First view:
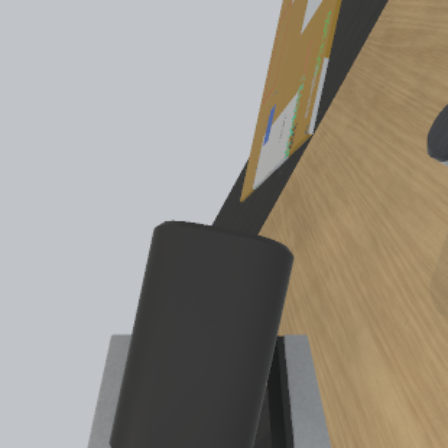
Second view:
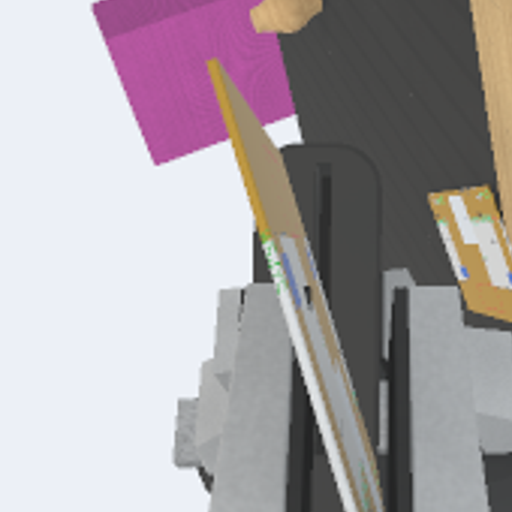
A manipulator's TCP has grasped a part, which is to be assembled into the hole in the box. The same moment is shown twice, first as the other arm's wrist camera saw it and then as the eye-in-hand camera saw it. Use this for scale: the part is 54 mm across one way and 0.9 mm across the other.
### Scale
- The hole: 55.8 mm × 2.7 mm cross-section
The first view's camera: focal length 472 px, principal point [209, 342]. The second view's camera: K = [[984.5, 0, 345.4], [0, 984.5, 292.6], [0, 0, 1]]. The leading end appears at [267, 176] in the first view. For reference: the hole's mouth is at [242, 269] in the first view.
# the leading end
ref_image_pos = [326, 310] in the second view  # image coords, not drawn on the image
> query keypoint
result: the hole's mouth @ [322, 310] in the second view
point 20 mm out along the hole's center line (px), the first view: [260, 188]
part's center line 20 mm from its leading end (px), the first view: [285, 94]
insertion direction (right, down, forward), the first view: [-0.21, 0.98, 0.02]
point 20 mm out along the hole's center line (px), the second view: [320, 318]
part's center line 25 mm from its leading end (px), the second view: [324, 323]
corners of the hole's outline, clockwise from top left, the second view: [316, 163], [331, 163], [327, 455], [313, 455]
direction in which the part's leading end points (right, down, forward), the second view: [-0.01, -0.05, 1.00]
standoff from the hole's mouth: 23.7 mm
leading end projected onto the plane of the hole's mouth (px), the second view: [328, 302]
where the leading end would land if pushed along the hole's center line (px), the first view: [247, 271]
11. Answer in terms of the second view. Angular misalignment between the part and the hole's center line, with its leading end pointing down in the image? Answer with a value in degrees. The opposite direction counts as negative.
0.0
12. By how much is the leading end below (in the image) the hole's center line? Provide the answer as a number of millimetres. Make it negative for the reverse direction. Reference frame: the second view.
-1.6
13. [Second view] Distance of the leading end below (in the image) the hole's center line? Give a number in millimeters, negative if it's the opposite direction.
-1.6
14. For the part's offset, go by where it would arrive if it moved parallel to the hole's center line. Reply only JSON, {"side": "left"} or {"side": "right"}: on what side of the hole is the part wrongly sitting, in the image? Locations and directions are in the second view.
{"side": "right"}
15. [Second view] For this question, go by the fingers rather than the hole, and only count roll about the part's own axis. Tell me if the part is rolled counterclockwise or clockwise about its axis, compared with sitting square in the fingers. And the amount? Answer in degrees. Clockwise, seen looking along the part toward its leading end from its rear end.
17.8 degrees counterclockwise
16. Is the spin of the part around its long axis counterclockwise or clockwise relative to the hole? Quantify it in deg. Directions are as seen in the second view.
17.7 degrees counterclockwise
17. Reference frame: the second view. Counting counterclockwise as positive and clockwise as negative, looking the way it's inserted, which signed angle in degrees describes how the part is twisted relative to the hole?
17.7°
